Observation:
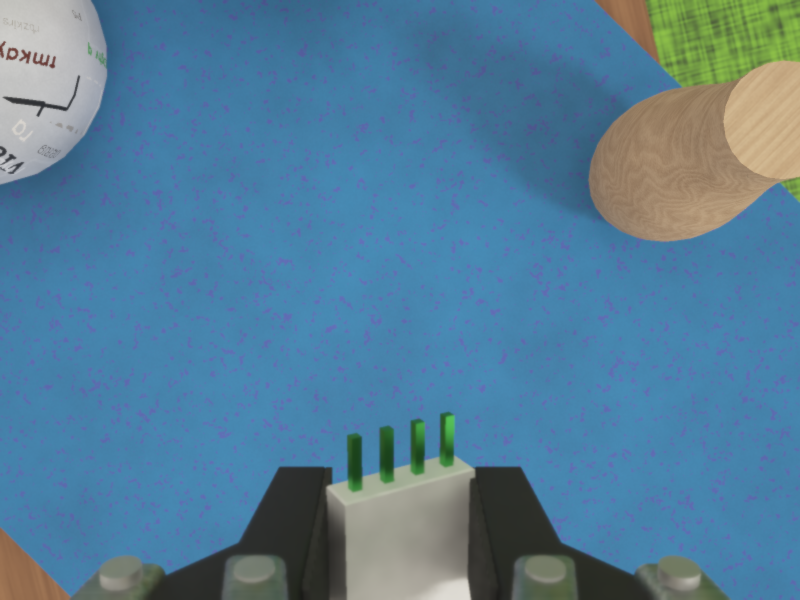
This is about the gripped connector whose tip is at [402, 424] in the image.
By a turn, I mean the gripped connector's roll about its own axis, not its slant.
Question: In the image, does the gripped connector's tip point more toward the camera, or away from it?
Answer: Toward

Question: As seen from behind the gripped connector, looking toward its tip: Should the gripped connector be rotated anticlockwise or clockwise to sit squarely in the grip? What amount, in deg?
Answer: Anticlockwise, 30 degrees
